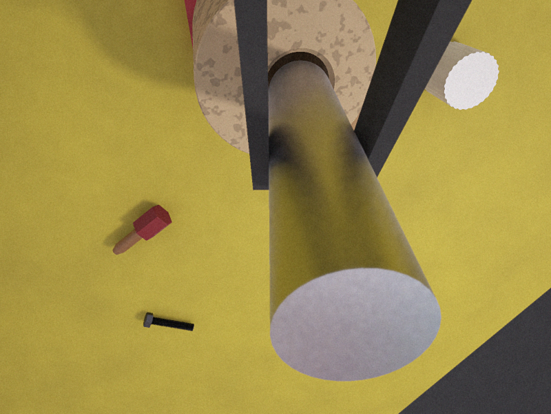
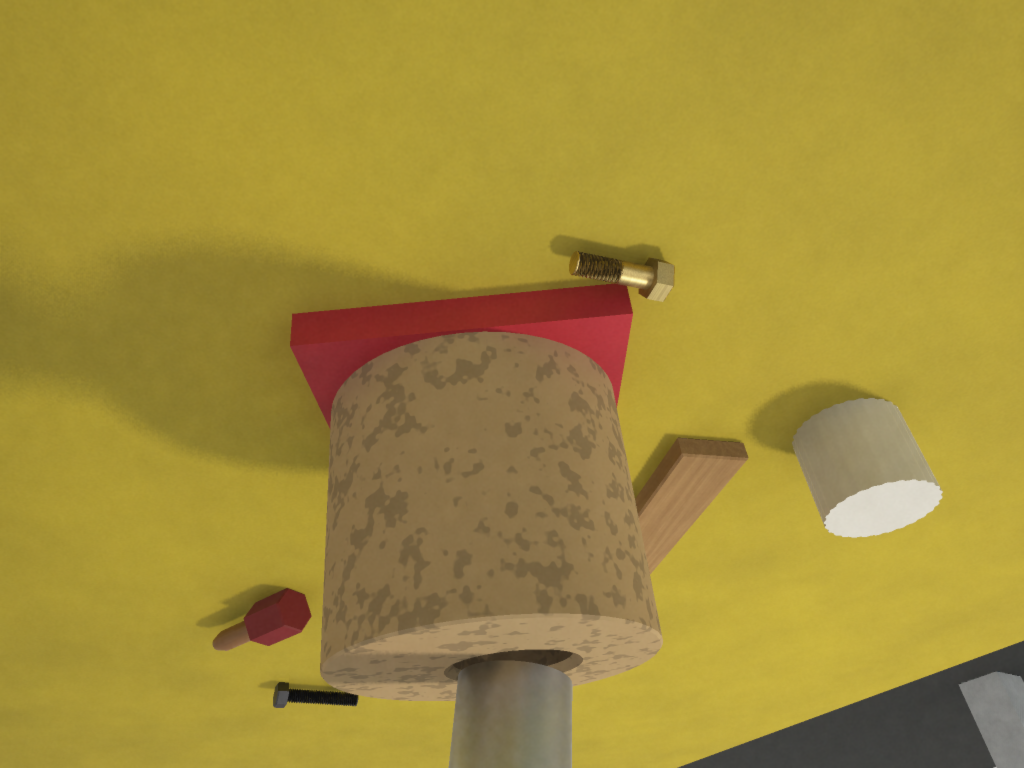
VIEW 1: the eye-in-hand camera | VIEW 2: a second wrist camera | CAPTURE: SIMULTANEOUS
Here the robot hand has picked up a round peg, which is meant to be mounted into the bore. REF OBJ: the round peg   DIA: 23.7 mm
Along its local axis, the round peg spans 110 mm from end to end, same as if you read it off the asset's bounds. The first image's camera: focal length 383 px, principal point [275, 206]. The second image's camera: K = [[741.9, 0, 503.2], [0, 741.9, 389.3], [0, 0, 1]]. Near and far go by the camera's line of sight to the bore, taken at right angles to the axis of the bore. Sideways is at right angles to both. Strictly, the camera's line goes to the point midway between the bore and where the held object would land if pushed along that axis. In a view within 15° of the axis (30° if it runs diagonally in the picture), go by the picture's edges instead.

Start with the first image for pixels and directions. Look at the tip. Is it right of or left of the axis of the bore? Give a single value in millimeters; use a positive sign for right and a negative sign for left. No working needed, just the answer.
-1
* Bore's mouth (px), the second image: [513, 667]
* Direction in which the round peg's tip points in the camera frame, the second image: [0.07, -0.77, 0.64]
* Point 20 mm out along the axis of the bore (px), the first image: [310, 111]

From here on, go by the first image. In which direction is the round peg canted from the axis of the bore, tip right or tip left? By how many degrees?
4.3° right

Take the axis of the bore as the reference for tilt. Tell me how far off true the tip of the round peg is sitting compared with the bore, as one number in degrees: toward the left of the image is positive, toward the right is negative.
-4.3°
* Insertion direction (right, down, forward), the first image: [-0.17, -0.64, 0.75]
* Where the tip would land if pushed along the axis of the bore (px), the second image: [513, 668]

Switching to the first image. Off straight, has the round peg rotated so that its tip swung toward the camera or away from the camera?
Away from the camera
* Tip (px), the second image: [514, 681]
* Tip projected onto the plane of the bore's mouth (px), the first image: [298, 90]
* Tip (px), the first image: [299, 93]
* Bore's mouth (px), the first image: [298, 87]
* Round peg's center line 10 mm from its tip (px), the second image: [512, 732]

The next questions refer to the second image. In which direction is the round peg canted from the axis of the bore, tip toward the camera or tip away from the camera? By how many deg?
7.6° away

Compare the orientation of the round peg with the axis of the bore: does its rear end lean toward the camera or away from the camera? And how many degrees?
7.6° toward
